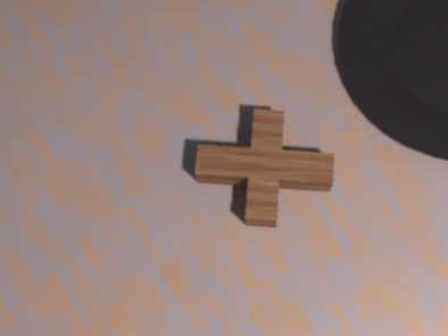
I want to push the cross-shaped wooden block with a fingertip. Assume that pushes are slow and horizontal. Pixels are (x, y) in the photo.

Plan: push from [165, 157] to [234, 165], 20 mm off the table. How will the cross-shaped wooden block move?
It slides along with almost no turn.
